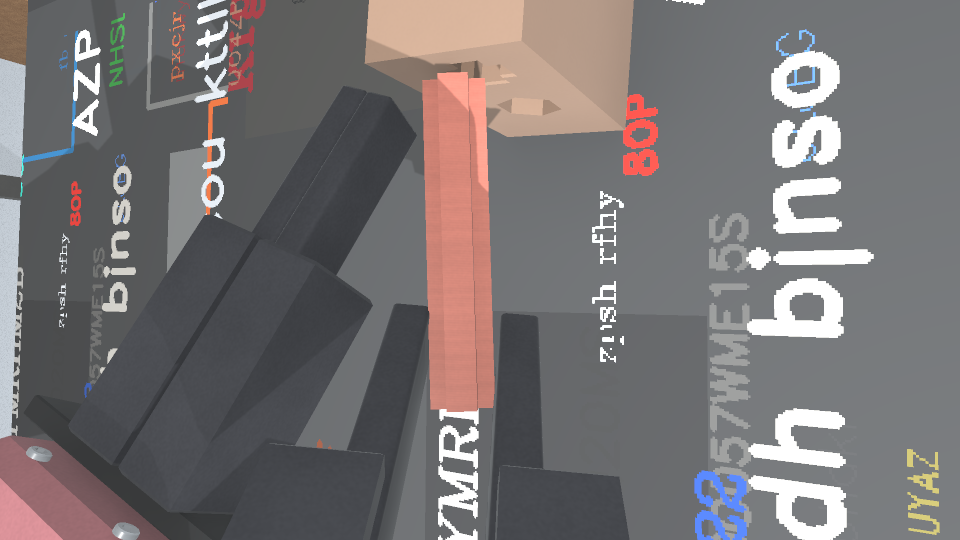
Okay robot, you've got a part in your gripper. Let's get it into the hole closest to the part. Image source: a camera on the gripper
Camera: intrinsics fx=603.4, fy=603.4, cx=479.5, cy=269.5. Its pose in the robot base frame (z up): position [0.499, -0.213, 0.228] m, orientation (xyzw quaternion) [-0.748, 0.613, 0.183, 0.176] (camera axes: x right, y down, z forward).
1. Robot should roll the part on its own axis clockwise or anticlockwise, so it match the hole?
anticlockwise
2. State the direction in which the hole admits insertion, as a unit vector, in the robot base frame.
[0.99, 0.13, 0.00]
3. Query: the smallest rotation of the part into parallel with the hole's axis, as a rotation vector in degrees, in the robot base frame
[0, 0, -6]
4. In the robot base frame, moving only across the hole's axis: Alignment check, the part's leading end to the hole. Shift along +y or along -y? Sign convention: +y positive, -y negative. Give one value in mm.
-4
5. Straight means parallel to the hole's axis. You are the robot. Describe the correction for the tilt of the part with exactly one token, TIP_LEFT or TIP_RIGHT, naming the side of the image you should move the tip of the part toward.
TIP_RIGHT
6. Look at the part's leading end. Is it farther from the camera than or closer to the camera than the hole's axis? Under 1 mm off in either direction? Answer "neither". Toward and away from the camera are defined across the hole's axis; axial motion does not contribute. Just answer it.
Closer
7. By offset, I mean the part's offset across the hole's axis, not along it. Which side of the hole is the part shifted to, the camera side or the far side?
The camera side, 2 mm.
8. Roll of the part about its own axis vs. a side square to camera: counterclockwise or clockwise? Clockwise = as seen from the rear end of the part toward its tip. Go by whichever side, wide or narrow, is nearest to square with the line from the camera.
Counterclockwise
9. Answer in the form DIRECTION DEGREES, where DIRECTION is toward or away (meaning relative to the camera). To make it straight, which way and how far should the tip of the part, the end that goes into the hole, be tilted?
toward 3
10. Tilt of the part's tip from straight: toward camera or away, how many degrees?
Away, 3°
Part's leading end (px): (454, 84)
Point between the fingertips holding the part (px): (464, 338)
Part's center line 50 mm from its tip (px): (460, 291)
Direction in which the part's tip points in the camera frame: [-0.03, -1.00, 0.05]
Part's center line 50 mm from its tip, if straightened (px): (440, 290)
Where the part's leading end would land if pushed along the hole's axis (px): (455, 69)
